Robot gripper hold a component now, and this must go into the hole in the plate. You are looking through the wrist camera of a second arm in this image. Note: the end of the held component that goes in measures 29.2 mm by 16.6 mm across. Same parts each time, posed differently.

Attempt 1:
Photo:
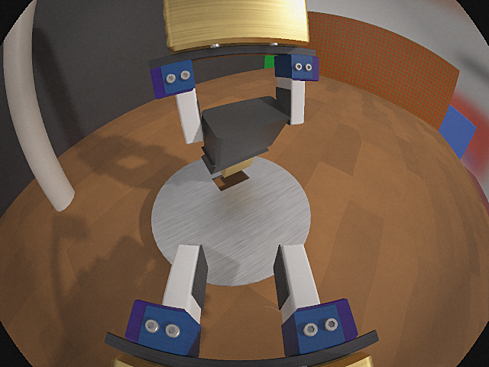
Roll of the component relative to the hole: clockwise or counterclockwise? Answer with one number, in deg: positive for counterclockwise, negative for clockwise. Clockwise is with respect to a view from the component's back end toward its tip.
0.7
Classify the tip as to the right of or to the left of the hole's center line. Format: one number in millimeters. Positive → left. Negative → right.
-3.0
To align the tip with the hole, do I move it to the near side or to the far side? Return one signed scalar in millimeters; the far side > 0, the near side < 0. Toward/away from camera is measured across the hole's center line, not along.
-2.9
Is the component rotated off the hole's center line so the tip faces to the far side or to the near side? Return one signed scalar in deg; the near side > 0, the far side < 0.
-19.2
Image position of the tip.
[233, 165]

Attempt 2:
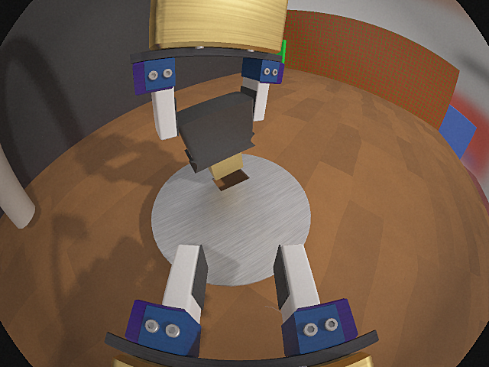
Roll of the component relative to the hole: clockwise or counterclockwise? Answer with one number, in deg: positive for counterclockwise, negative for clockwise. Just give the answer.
-2.9
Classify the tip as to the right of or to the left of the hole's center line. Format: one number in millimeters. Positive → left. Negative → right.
4.0
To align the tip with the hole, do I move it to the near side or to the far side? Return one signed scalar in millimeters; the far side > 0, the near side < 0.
-2.6
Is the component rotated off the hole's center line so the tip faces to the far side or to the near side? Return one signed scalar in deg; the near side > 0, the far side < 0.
-3.8
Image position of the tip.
[225, 168]

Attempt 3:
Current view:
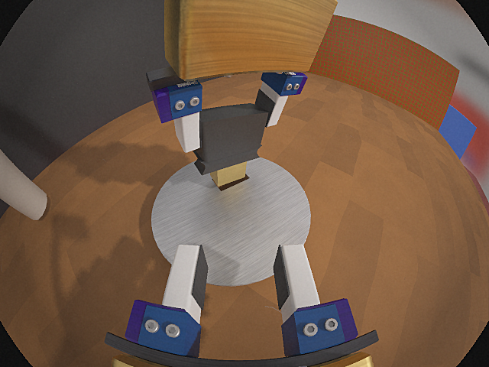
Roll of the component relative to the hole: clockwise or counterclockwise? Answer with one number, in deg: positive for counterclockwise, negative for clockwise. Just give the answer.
-1.0
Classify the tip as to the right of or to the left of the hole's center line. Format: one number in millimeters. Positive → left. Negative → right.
2.9
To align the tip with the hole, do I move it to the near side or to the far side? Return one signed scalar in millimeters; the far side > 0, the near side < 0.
1.6
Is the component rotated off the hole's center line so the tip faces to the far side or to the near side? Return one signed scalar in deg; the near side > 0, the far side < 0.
2.6
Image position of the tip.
[227, 176]

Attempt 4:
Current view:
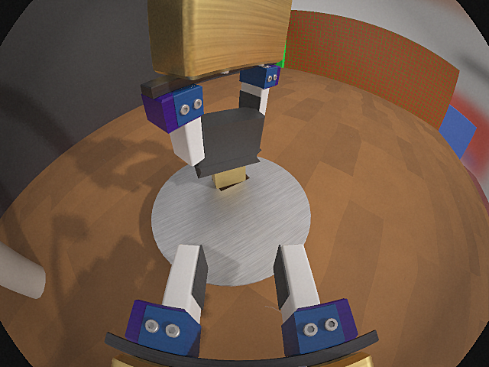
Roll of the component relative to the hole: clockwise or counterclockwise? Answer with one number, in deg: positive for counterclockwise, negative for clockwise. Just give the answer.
-10.2
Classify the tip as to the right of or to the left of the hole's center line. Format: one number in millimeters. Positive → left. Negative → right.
2.4
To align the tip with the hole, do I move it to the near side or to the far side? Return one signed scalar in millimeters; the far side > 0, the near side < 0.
1.1
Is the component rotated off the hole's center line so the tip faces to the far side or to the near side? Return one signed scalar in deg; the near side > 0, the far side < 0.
0.0
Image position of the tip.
[228, 179]

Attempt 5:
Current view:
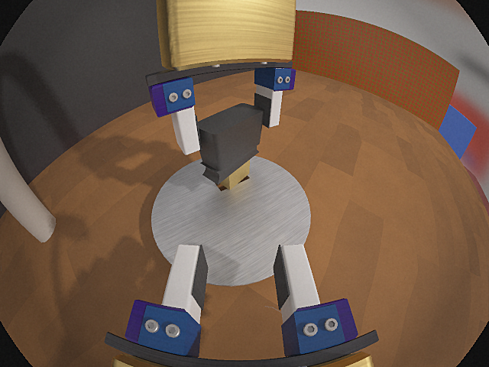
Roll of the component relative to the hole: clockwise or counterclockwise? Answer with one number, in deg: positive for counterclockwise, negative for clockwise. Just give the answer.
18.1
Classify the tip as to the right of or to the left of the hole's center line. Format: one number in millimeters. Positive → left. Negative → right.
-2.9
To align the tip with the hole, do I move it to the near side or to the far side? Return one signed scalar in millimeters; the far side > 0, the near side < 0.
-0.1
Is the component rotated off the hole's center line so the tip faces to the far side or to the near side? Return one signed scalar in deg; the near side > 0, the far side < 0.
0.0
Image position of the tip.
[233, 178]

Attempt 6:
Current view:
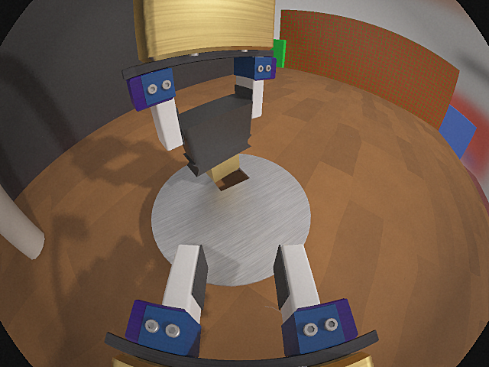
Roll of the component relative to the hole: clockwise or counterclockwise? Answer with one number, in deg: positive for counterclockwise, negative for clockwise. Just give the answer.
6.0
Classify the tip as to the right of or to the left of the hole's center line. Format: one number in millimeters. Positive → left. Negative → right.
7.3
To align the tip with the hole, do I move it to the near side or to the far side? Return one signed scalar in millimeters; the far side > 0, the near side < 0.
-3.2
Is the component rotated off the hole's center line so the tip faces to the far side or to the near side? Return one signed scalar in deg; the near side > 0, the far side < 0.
-4.9
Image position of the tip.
[222, 170]

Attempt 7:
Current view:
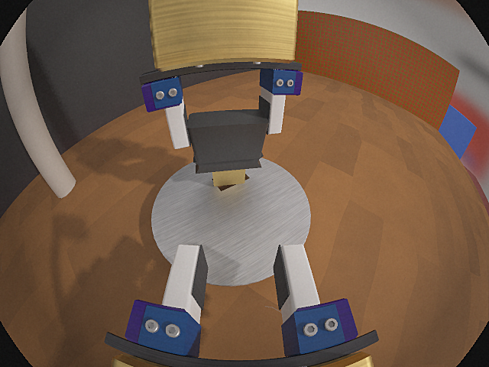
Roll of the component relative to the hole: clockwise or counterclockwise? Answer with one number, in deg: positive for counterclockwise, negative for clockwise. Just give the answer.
-23.4
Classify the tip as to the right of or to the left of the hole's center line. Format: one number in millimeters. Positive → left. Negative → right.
2.3
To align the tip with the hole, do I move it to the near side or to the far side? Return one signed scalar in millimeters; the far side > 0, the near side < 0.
1.3
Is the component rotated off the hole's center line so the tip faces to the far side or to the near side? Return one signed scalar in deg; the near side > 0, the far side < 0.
-2.0
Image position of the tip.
[228, 179]

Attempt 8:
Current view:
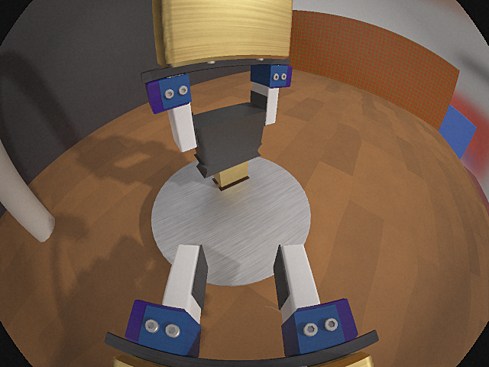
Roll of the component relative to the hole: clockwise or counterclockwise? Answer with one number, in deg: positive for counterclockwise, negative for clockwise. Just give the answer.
0.0
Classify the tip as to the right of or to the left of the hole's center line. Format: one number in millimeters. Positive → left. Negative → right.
0.0
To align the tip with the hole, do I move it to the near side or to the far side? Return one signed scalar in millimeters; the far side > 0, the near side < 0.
0.0
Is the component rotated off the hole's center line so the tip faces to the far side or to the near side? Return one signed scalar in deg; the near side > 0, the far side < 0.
0.0
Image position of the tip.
[230, 176]
